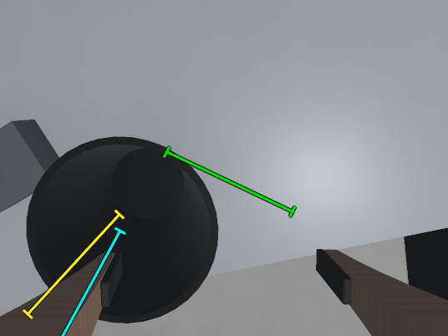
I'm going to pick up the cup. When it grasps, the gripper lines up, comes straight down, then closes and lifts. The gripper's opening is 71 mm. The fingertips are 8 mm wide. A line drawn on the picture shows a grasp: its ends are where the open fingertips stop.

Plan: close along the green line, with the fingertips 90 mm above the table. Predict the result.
A finger hits the cup on the way in.
